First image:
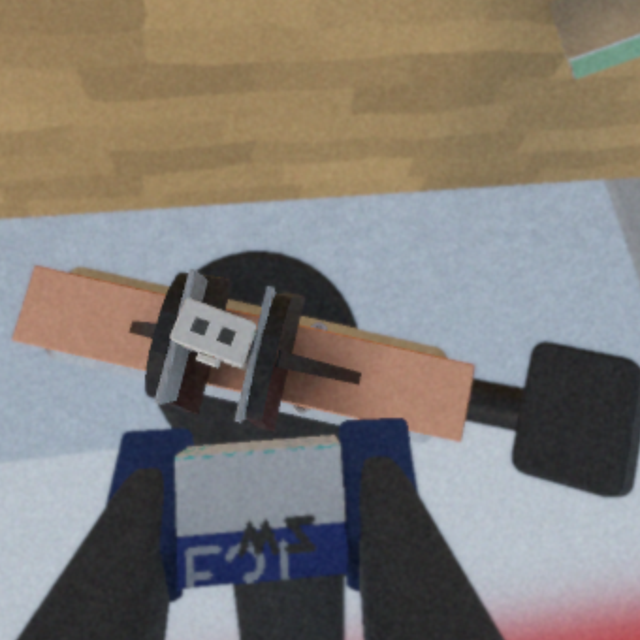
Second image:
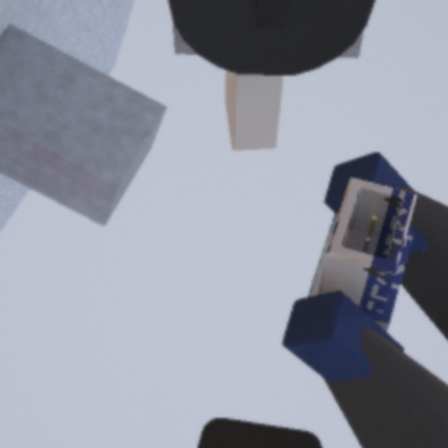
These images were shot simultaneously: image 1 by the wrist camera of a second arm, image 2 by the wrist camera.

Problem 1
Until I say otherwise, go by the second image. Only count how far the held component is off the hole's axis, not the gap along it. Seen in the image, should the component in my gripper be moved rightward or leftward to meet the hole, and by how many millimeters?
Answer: Rightward, 20.3 mm
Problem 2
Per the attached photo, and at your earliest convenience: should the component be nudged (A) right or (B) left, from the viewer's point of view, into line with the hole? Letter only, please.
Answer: A
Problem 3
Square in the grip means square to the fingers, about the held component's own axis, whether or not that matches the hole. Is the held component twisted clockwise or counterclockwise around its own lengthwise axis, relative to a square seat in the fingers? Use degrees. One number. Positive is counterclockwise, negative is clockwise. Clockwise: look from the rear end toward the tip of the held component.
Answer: 7
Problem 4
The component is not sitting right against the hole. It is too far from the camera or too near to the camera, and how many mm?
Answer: Too far from the camera, by 10.4 mm.
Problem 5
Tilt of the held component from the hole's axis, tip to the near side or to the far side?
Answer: near side
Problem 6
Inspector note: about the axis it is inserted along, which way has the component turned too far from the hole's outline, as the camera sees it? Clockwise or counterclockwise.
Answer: counterclockwise
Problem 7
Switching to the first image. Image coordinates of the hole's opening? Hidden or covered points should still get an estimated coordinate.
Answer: (267, 484)
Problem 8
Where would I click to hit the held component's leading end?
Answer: (213, 331)
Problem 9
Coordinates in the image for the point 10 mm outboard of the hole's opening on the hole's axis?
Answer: (269, 475)
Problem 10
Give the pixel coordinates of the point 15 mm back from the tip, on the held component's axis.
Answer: (217, 336)
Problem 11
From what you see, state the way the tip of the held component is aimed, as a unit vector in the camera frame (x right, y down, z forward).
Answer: [0.11, -0.23, -0.97]
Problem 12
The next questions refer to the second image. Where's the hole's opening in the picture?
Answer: (372, 222)
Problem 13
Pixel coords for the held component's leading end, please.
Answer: (250, 123)
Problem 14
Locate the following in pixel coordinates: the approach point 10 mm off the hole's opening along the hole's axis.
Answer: (384, 179)
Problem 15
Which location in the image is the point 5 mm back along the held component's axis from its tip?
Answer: (251, 98)
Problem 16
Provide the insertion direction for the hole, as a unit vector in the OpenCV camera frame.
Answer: [0.00, 0.51, 0.86]
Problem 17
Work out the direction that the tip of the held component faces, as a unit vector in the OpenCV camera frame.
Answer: [-0.02, 0.55, 0.84]
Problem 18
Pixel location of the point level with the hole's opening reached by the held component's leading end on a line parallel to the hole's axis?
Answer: (248, 151)
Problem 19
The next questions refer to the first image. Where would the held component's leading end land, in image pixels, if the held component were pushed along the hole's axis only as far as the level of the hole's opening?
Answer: (208, 328)
